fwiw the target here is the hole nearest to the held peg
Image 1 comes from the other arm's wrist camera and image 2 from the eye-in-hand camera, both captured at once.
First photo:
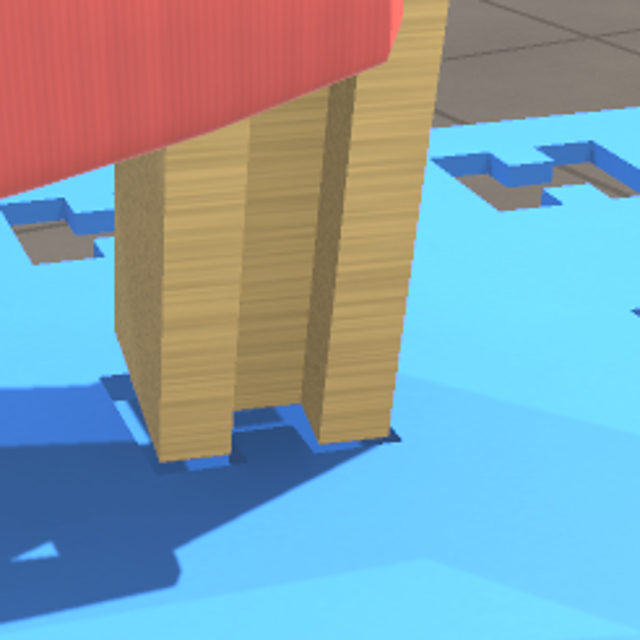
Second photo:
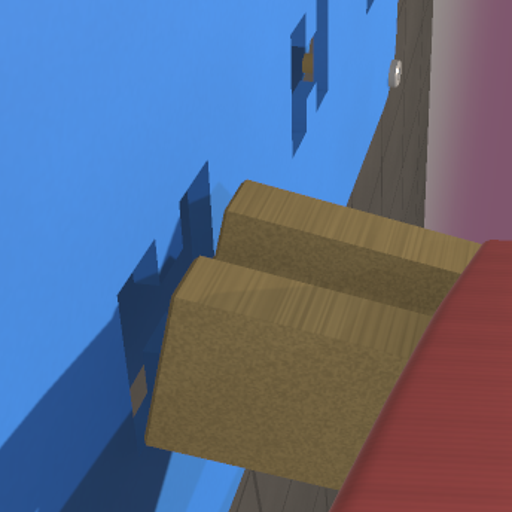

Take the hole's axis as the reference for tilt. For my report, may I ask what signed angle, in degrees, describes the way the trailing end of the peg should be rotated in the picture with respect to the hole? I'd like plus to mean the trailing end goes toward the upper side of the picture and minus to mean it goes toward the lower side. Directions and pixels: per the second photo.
+8°
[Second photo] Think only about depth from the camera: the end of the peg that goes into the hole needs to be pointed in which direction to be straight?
Away from the camera
